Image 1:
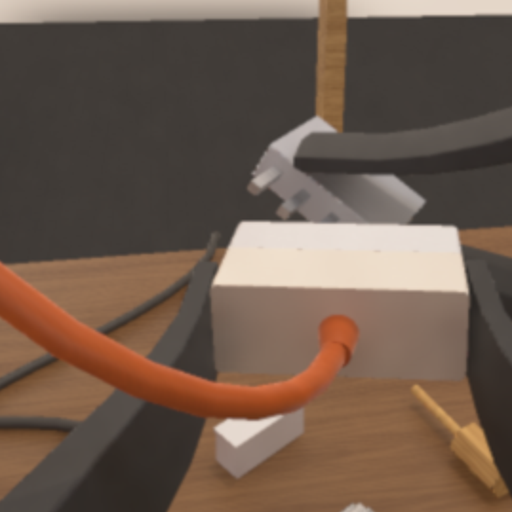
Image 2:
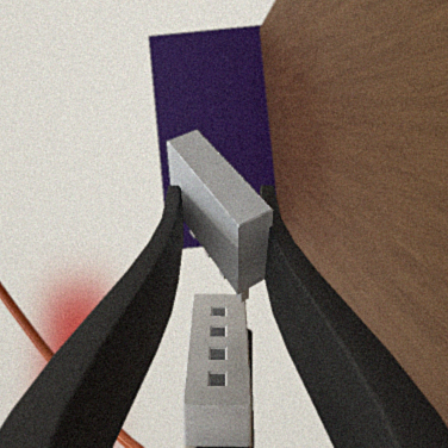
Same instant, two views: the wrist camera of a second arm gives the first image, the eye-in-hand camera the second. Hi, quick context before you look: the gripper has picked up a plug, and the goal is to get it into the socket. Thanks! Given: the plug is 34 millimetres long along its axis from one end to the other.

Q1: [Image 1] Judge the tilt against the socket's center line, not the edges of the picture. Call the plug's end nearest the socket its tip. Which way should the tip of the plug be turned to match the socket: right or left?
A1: Right

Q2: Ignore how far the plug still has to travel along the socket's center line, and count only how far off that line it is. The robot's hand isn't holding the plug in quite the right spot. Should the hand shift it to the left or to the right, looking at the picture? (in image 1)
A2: It should shift it to the right.

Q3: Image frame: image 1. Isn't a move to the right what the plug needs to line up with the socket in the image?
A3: Yes

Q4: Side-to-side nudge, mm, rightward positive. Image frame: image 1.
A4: 10.7 mm

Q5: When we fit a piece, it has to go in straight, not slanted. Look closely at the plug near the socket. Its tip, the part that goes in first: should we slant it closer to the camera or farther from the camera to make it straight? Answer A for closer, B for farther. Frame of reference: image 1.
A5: A

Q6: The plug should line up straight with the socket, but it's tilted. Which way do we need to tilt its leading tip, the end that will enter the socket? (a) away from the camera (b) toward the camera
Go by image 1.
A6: b

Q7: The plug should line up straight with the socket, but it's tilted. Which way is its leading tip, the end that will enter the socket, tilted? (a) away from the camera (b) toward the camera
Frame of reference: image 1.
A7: a
